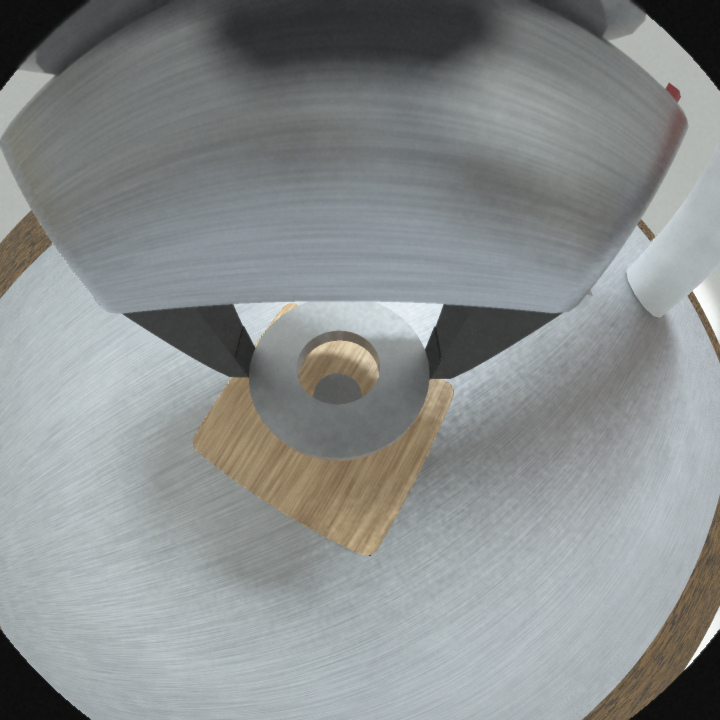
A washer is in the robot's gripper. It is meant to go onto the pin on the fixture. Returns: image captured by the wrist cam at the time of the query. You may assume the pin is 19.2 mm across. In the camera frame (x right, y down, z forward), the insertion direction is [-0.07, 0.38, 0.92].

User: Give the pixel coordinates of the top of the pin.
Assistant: (337, 396)

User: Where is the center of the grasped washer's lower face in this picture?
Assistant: (338, 373)

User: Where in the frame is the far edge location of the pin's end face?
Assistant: (337, 373)

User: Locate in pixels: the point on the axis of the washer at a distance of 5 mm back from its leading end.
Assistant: (338, 366)

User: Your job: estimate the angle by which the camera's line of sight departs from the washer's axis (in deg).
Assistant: 27 degrees

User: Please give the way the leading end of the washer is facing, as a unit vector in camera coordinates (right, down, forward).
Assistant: [-0.02, 0.50, 0.87]

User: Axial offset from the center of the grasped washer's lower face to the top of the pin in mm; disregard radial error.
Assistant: Hard to tell when looking along the axis: roughly 6 to 18 mm. A look from the side would help.

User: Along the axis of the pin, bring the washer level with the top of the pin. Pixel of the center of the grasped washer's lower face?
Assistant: (339, 386)

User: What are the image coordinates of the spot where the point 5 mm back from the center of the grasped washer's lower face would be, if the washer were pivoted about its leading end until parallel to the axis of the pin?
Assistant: (338, 368)

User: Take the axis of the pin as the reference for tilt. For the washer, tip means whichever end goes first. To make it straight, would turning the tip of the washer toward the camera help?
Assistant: No

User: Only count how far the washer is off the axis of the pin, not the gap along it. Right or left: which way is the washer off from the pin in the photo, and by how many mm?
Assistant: Right, 0.6 mm

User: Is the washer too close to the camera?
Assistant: No.

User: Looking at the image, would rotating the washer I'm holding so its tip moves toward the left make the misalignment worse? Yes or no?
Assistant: No

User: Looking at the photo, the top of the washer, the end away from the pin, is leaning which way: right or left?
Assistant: left
